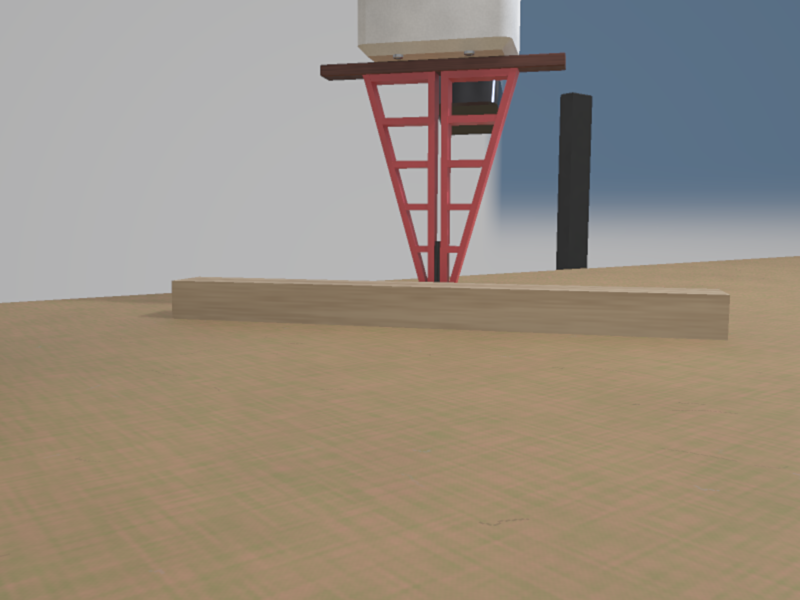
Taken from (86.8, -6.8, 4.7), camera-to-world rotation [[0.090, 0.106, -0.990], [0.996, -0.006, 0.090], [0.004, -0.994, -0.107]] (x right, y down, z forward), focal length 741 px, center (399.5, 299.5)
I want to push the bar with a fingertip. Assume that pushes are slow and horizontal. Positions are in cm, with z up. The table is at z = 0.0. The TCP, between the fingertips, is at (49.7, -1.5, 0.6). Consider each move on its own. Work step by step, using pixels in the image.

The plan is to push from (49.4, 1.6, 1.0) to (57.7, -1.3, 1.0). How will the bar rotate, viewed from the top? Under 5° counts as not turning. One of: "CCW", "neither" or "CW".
Center of mass: (431, 304)
Path: (497, 293) to (472, 313)
Looking along the push, its line passes 2.4 cm left of the center of mass.
Pushing on the left turns it clockwise.
Answer: CW

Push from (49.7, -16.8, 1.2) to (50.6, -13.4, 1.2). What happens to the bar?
Center of mass: (431, 304)
Path: (127, 291) to (195, 292)
Looking along the push, its line passes 0.1 cm left of the center of mass.
That leaves almost no lever to turn it.
Answer: It slides along with almost no turn.

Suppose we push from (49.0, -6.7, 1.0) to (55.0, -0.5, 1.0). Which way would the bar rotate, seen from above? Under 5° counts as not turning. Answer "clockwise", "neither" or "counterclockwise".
Center of mass: (431, 304)
Path: (335, 294) to (477, 307)
Looking along the push, its line passes 0.2 cm left of the center of mass.
That leaves almost no lever to turn it.
Answer: neither

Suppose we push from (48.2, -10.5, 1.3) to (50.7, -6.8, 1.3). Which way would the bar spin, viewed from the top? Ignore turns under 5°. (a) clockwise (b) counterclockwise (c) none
Center of mass: (431, 304)
Path: (261, 286) to (333, 290)
Looking along the push, its line passes 0.2 cm right of the center of mass.
That leaves almost no lever to turn it.
Answer: c

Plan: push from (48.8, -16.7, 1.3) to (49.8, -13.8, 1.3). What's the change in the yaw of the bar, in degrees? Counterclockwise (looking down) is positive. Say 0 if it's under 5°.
Center of mass: (431, 304)
Path: (135, 288) to (190, 289)
Looking along the push, its line passes 0.2 cm right of the center of mass.
That leaves almost no lever to turn it.
Answer: 0

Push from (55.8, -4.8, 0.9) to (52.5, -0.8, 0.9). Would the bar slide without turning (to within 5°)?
Center of mass: (431, 304)
Path: (382, 311) to (460, 302)
Looking along the push, its line passes 0.2 cm right of the center of mass.
That leaves almost no lever to turn it.
Answer: Yes
